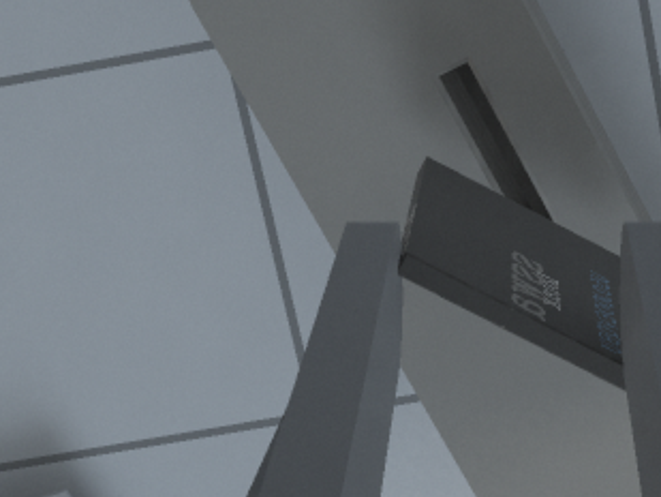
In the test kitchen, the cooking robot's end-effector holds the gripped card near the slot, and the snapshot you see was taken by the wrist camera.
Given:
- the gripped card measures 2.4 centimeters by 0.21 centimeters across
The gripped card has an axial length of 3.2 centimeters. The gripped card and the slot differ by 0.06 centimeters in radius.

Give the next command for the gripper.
Tilt the gripped card's back end 4 degrees further from the camera, pivoting on its leading end. Turn it 34 degrees clockwise, as seen from its back end. Move the gripped card 2 mm to the left and 4 mm nearer to the camera. Then slide it straight in.
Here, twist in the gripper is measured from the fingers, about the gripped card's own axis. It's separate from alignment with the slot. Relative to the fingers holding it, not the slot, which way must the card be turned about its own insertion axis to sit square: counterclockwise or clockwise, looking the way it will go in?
Counterclockwise
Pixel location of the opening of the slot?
[509, 175]
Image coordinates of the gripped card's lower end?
[526, 218]
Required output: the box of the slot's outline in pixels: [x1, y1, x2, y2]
[438, 63, 578, 283]
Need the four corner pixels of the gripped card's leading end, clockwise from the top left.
[426, 155], [633, 263], [624, 280], [417, 173]
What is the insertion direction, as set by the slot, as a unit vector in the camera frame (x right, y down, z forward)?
[0.00, -0.25, 0.97]
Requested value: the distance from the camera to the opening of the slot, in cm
16.6 cm
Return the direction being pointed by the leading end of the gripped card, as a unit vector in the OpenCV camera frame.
[0.00, -0.19, 0.98]
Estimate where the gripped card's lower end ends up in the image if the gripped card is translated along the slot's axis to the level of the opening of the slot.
[525, 207]
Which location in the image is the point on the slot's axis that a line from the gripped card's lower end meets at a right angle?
[509, 185]
